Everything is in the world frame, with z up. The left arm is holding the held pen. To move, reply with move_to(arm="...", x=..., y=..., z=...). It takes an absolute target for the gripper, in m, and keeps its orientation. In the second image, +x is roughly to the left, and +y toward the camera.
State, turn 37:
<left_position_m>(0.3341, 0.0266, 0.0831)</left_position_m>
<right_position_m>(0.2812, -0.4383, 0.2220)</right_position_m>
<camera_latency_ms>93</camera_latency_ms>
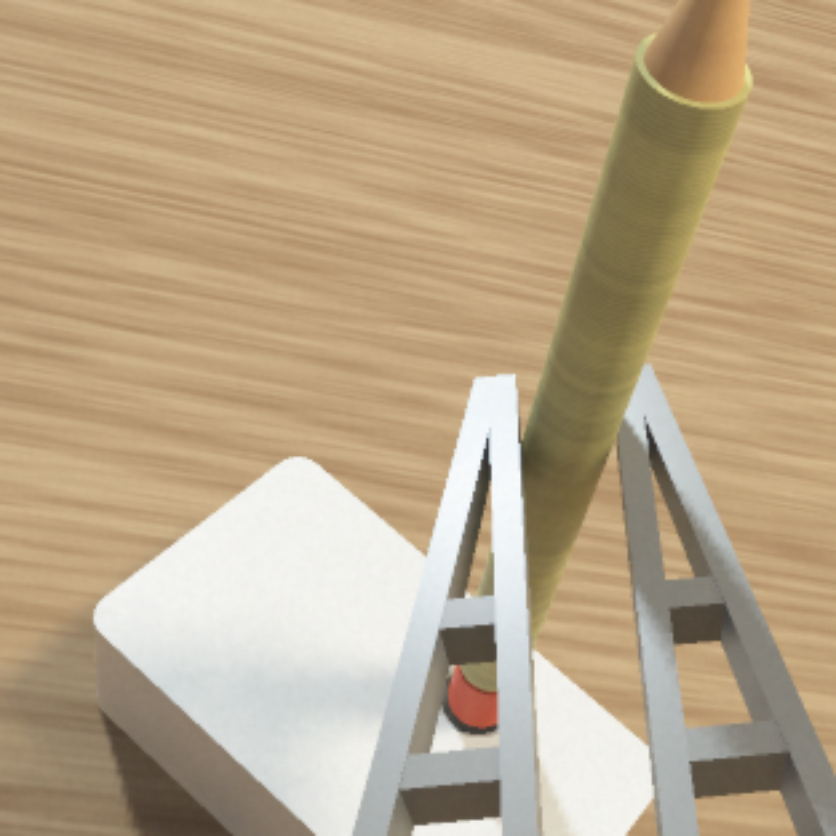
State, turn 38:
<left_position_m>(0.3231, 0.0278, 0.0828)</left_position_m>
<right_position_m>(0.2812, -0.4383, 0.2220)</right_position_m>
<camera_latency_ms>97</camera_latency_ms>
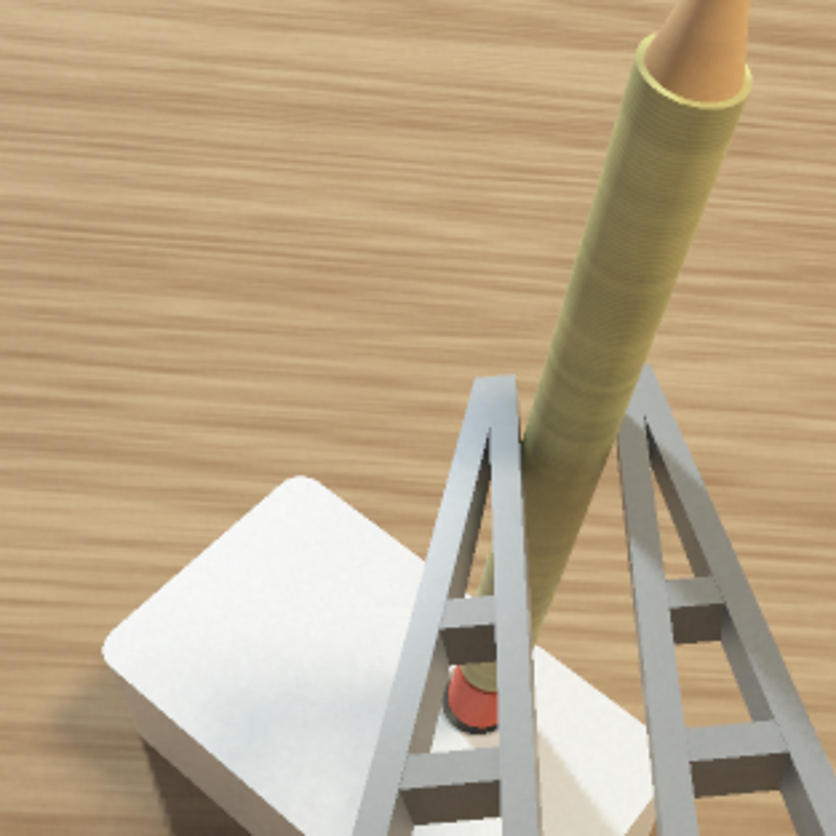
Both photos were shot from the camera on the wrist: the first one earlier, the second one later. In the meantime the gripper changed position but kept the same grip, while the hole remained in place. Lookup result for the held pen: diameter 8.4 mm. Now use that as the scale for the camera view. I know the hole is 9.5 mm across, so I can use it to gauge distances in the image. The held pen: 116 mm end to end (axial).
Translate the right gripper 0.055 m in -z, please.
move_to(arm="right", x=0.2812, y=-0.4383, z=0.1670)
